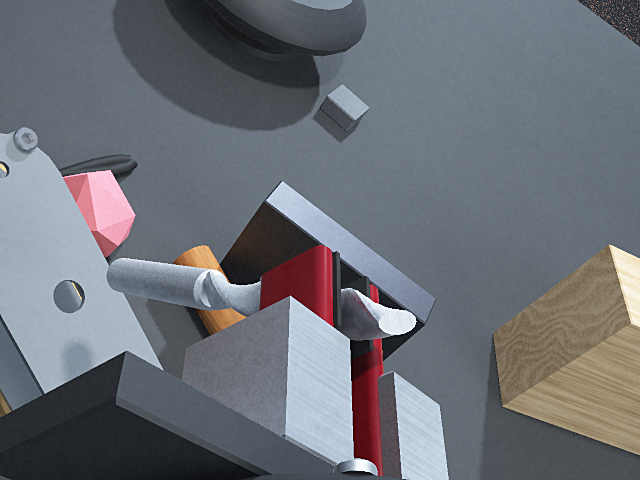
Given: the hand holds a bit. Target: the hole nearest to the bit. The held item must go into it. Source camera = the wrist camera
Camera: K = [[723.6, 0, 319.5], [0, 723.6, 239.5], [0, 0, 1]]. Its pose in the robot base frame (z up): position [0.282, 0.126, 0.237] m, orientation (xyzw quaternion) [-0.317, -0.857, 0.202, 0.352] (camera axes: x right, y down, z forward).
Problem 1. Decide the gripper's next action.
Tilt the bit's back end 12.2 deg toward the top of the picture and 9.6 deg further from the camera, pivoting on its leading end. Move the bit 1.5 mm toward the bottom of the picture and 3.0 mm further from the camera. Then push it straight in.
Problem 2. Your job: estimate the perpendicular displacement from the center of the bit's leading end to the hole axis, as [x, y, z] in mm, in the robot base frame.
[-2.7, 1.8, -0.9]
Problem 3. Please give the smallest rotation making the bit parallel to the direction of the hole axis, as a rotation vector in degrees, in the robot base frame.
[10, -11, 5]
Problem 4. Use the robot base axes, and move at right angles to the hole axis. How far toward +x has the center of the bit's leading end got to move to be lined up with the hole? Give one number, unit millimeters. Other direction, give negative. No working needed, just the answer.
-2.7
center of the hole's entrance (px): (69, 296)
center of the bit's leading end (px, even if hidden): (121, 274)
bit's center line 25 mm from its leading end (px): (170, 283)
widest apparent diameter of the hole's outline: 34 px
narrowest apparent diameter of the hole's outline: 31 px
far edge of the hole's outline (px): (84, 291)
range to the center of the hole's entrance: 22.2 cm
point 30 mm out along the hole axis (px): (126, 279)
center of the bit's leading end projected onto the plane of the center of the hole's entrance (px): (58, 294)
